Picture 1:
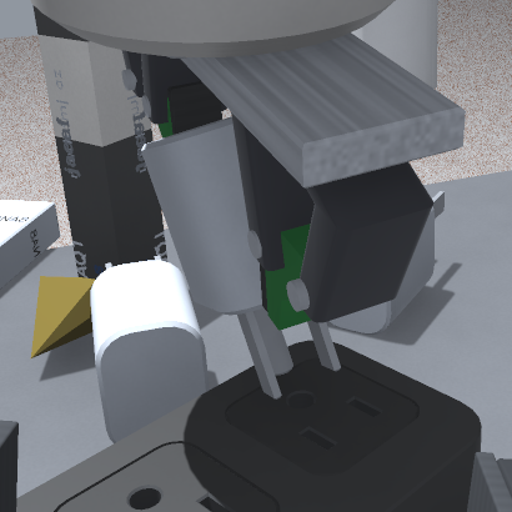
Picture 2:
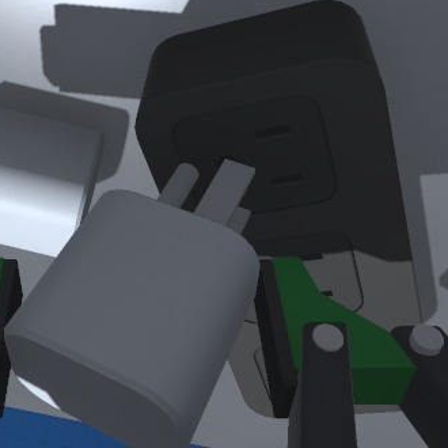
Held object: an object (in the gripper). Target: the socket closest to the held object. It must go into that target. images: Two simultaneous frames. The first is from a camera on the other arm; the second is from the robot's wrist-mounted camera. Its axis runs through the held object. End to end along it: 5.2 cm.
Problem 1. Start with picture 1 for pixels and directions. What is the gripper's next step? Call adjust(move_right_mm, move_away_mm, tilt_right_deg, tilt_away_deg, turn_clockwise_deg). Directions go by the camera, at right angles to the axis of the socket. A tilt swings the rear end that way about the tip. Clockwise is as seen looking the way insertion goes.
adjust(5.2, -6.3, 15, -15, -19)
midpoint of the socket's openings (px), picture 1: (322,411)
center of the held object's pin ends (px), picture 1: (293,376)
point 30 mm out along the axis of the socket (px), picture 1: (315,272)
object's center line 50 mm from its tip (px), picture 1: (211,133)
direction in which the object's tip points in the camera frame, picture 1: [0.29, 0.94, 0.16]
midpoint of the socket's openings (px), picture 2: (254,161)
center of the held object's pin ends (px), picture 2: (215,178)
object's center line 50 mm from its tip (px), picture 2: (93,388)
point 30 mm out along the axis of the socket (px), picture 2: (256,268)
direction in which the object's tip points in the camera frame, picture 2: [0.46, -0.61, 0.65]
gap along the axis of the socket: 4.0 mm
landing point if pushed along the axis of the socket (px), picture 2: (216,166)
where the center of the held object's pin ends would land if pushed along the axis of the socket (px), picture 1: (294,393)
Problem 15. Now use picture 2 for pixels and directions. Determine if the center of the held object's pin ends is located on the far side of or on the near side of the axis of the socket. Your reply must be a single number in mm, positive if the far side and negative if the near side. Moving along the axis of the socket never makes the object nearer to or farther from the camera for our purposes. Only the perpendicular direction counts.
+1.8
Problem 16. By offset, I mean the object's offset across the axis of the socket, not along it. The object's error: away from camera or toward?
Away from the camera.
